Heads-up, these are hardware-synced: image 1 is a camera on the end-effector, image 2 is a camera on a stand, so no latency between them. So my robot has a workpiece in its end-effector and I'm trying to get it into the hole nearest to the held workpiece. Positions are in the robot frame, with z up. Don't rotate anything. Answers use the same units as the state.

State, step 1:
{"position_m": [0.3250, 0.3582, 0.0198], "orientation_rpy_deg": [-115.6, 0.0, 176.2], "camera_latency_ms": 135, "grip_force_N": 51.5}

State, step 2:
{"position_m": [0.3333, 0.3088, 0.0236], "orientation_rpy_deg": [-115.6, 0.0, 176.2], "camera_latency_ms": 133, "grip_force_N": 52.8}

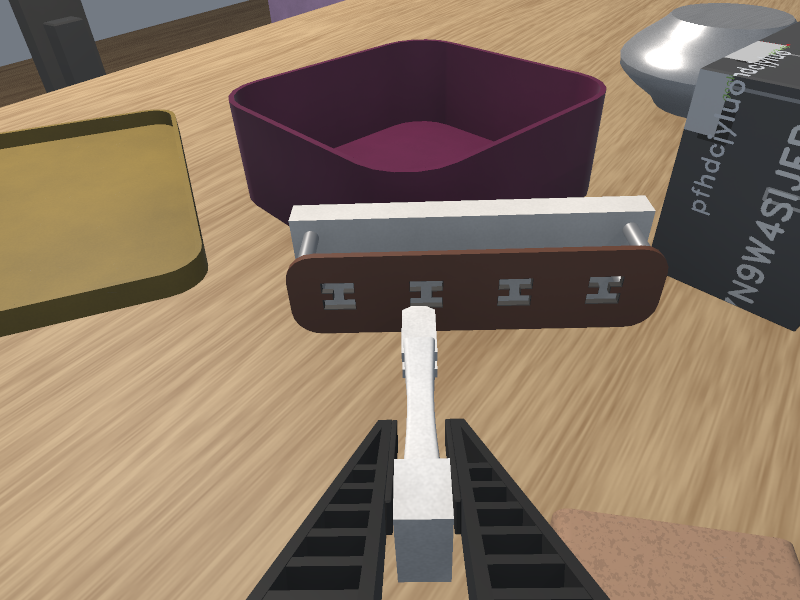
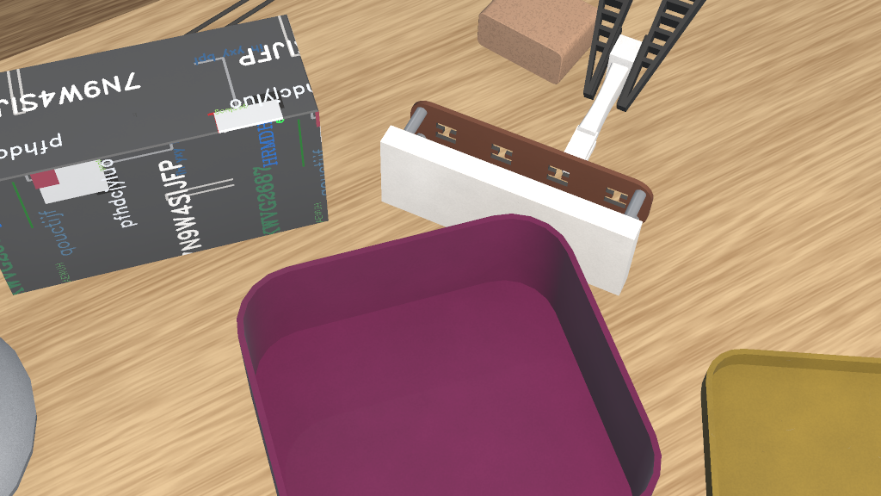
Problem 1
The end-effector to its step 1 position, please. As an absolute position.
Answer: [0.3250, 0.3582, 0.0198]
